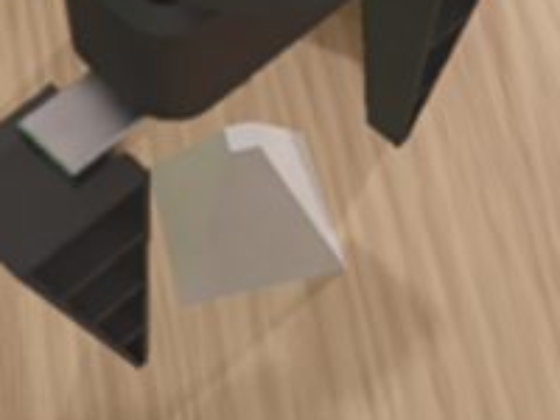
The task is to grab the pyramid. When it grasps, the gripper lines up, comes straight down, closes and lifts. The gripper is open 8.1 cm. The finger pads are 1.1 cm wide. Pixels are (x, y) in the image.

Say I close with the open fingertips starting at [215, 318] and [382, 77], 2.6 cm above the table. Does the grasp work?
No
